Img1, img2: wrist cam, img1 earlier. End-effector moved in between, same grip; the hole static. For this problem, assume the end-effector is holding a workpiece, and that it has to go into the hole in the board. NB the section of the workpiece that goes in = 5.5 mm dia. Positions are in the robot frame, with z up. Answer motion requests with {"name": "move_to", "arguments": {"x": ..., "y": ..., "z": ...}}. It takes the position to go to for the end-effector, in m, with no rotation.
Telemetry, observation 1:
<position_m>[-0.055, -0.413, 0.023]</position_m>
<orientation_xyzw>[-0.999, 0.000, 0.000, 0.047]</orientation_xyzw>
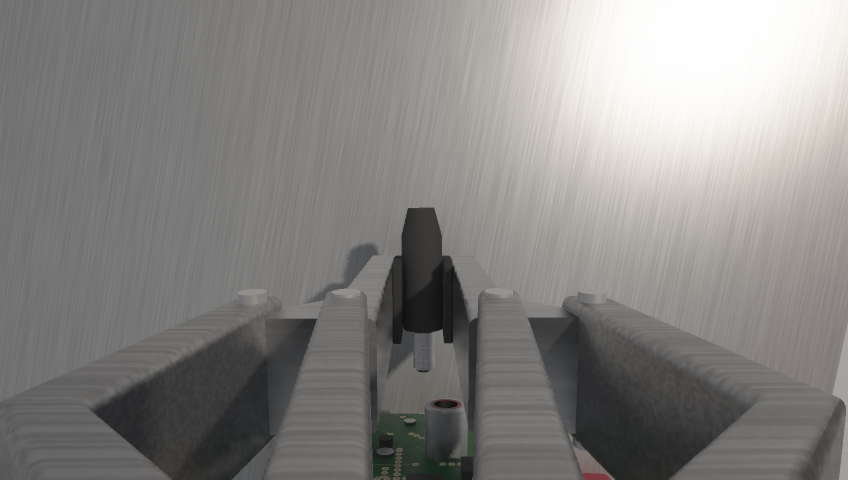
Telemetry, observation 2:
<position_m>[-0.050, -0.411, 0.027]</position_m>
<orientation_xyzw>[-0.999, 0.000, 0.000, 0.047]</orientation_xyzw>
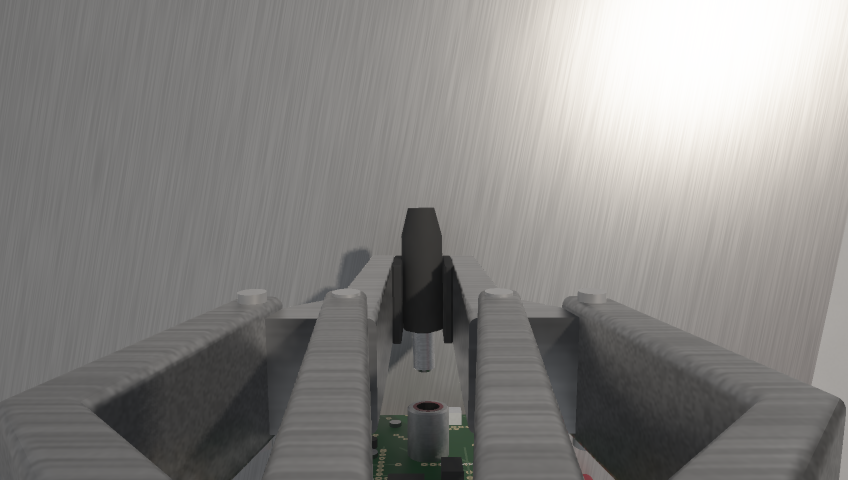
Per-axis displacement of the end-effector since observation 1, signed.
[0.005, 0.002, 0.004]
